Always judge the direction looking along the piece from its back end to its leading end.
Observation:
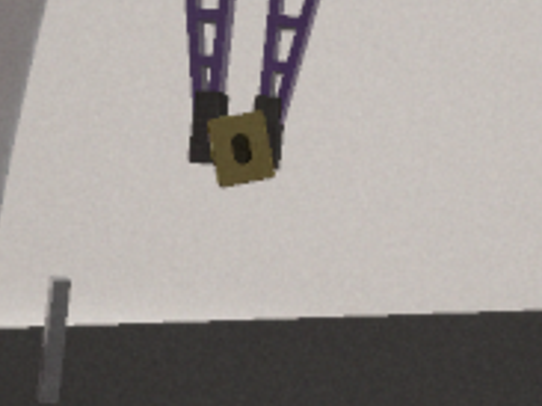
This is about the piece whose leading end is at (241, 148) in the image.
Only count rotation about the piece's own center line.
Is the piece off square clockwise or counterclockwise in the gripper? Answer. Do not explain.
clockwise
